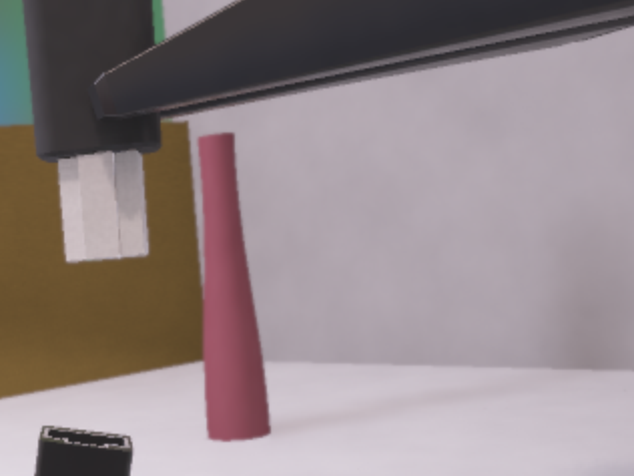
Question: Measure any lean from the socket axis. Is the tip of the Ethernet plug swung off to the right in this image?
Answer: Yes.
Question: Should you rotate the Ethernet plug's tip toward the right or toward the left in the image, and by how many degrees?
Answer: Toward the left, 12°
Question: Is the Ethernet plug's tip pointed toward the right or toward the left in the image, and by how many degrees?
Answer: Toward the right, 12°
